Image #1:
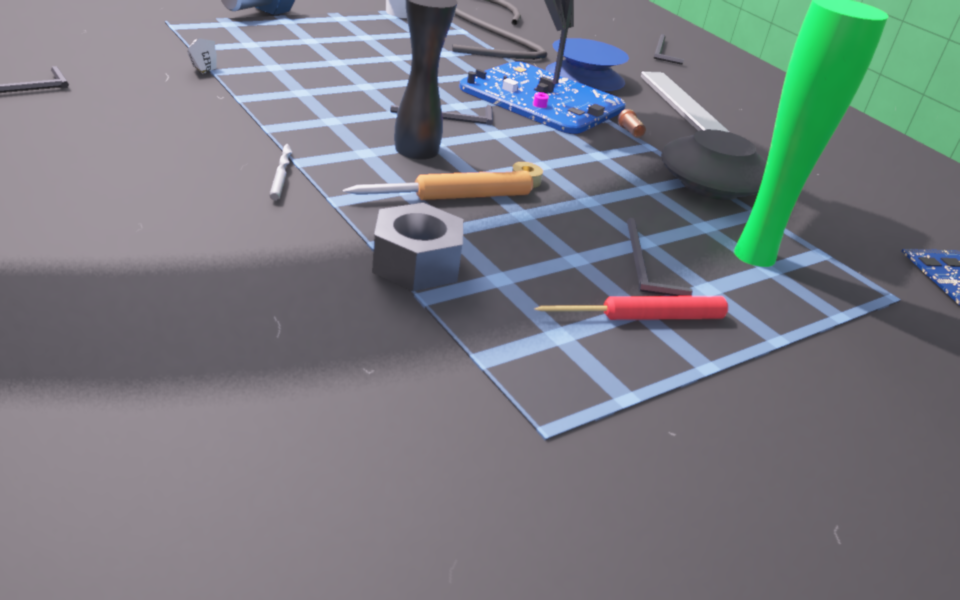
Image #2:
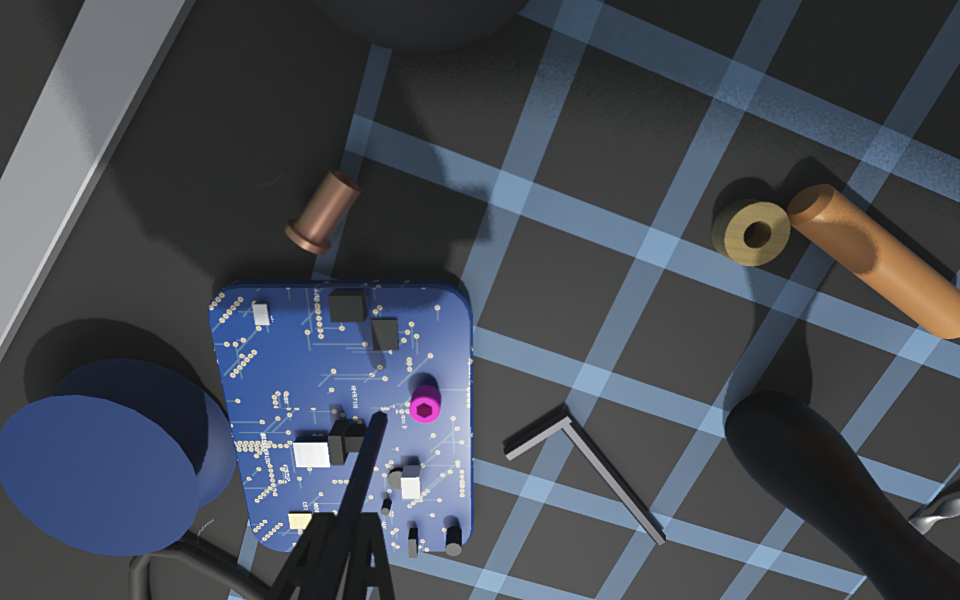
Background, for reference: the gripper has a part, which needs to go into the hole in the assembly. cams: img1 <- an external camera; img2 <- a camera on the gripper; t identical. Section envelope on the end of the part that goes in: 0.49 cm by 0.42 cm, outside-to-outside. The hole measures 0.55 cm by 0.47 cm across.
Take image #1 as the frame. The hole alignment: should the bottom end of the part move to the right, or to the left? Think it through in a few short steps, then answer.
Tip at (555, 83), hole at (541, 95)
Gap along the axis ≈ 6.6 mm
Pushed straight in, it lands at (553, 92)
Its miss has a component of 11.1 px to the right
Scale that way ≈ 1.5 px/mm
Offset = 11.1 / 1.5 = 7.4 mm
Answer: Left
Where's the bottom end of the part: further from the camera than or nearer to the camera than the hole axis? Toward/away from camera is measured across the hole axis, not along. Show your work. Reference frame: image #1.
Image #1: tip at (555, 83), hole at (541, 95)
Image #2: tip at (380, 417), hole at (424, 410)
Let g be the gap along the axis, d the offset away from image #1's camera, and s the offset to the right in image #1
s ≈ 7.4 mm
In image #1 it looks 9.3 mm out along the axis: 0.94 g + 0.34 d = 9.3
In image #2 it looks -11.7 mm across the axis (right is positive): -0.76 d - 0.65 s = -11.7
Solving: g = 6.6 mm, d = 9.1 mm
Answer: Further
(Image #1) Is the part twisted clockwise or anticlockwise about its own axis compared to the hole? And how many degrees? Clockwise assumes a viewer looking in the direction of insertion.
0°
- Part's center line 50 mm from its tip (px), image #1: (568, 7)
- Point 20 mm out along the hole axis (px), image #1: (547, 66)
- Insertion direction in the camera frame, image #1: [-0.13, 0.81, 0.57]
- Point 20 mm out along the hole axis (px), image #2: (415, 453)
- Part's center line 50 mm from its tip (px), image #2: (328, 577)
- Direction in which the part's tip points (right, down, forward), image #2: [-0.01, -0.34, 0.94]
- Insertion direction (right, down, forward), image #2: [0.00, -0.33, 0.94]
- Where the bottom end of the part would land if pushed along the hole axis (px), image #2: (384, 404)
